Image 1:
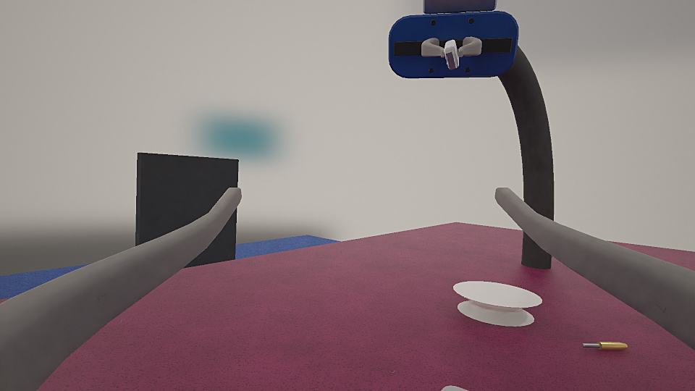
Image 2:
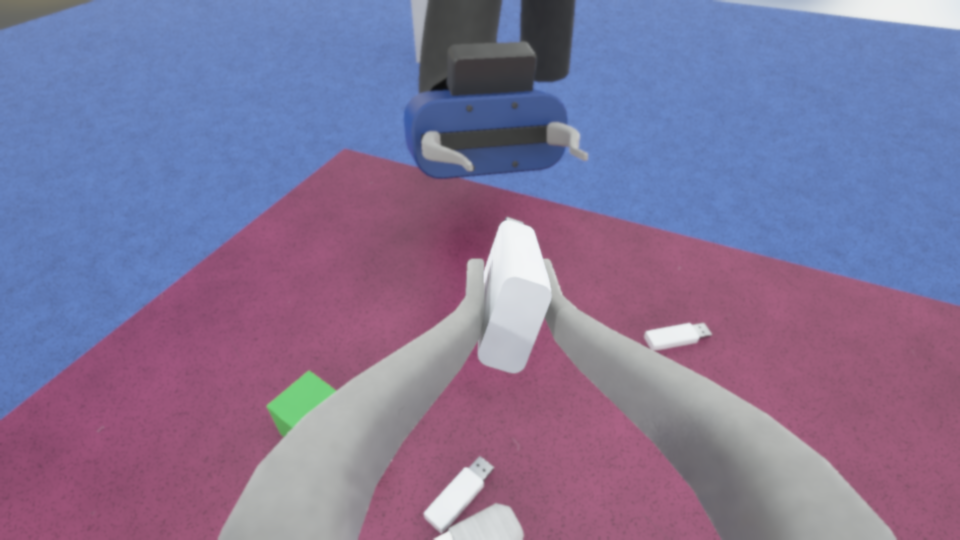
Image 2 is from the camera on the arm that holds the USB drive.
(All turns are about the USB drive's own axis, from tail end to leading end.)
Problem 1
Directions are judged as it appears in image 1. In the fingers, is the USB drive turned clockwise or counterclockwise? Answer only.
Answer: counterclockwise
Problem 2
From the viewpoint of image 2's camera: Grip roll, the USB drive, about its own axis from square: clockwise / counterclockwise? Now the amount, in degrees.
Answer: clockwise, 18 degrees
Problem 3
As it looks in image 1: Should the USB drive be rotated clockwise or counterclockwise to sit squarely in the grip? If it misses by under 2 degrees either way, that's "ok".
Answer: clockwise
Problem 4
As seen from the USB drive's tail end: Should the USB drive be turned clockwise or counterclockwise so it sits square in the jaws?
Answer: counterclockwise
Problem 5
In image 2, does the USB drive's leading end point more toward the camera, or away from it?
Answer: away
